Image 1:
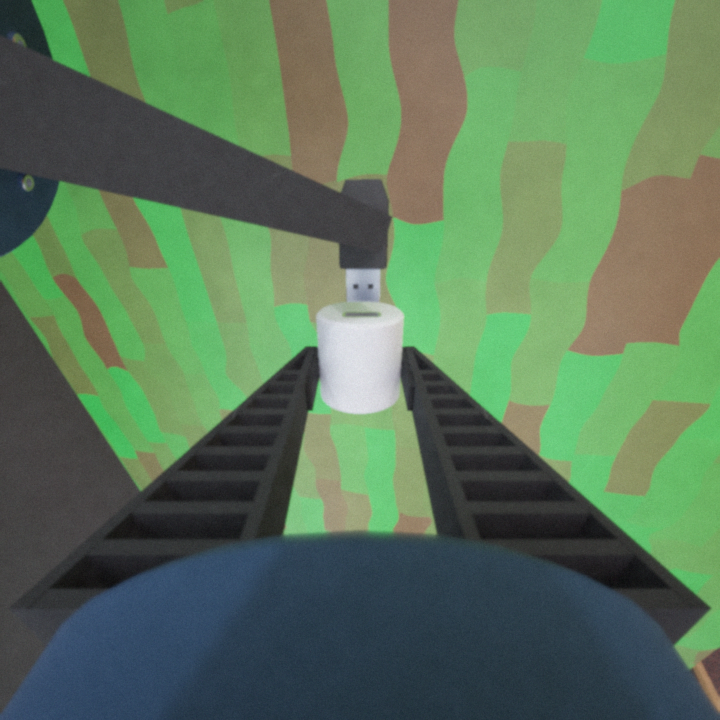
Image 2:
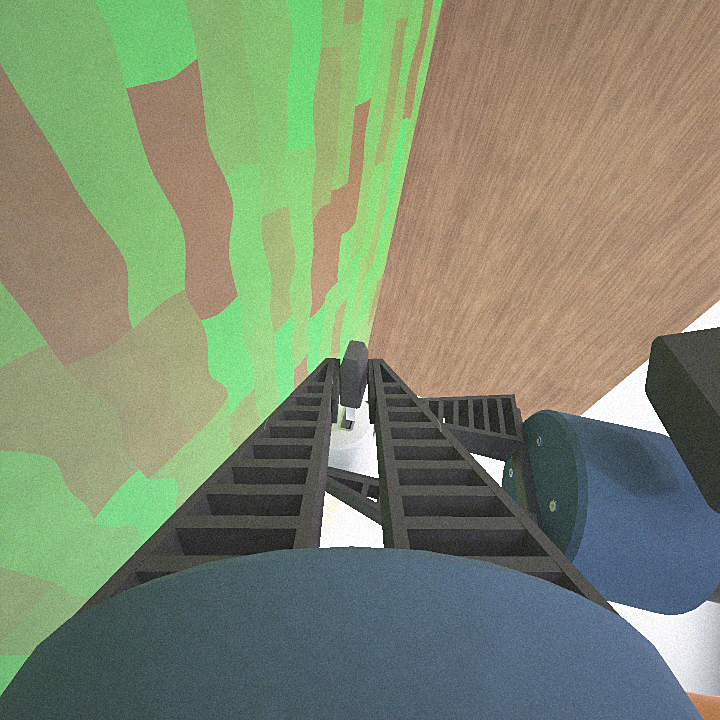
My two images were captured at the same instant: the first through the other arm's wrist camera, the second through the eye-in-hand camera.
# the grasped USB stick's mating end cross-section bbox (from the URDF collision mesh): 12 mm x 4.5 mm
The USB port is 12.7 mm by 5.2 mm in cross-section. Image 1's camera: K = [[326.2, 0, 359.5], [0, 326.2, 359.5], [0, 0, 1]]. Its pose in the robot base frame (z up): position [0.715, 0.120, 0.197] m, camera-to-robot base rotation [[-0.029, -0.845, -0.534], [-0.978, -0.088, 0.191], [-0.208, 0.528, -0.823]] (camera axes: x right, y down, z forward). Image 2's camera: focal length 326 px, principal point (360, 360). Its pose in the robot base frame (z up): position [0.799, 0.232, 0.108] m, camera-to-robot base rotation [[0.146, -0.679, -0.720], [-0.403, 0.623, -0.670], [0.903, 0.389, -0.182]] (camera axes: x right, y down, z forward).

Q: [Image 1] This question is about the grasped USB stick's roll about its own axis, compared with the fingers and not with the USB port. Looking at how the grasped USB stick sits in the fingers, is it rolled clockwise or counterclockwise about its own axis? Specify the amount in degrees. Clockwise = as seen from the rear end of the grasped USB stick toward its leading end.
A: 13.0° clockwise
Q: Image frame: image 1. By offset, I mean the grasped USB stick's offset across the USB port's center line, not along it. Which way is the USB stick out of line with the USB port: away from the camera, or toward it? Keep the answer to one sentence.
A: It is out of line toward the camera.
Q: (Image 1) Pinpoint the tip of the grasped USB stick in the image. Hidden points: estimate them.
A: (363, 300)
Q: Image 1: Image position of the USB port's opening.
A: (361, 314)
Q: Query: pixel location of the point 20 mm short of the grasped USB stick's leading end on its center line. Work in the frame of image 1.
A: (363, 243)
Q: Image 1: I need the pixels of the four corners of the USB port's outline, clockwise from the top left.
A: (345, 312), (378, 312), (378, 316), (344, 316)
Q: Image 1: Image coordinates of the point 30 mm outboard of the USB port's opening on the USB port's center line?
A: (362, 230)
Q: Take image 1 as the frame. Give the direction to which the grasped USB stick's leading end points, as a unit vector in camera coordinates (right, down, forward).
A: [0.00, 0.91, 0.42]
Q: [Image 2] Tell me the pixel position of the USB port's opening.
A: (348, 418)
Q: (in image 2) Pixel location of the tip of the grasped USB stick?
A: (353, 410)
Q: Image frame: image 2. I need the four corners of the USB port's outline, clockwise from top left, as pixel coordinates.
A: (345, 407), (355, 408), (350, 429), (339, 427)
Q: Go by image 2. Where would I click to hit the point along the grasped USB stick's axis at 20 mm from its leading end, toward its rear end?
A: (353, 382)
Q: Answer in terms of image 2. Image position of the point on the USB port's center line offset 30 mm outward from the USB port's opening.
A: (347, 375)
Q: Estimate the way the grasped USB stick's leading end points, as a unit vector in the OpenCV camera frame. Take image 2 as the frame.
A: [-0.02, 0.73, 0.69]
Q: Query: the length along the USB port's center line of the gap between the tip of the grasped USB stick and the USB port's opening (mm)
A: 6
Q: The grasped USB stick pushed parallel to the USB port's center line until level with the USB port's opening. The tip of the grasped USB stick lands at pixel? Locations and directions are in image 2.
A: (353, 418)
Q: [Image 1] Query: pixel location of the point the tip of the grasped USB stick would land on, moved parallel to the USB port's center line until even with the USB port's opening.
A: (363, 316)
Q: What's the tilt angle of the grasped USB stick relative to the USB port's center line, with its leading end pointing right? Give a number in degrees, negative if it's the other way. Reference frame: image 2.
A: 0.0
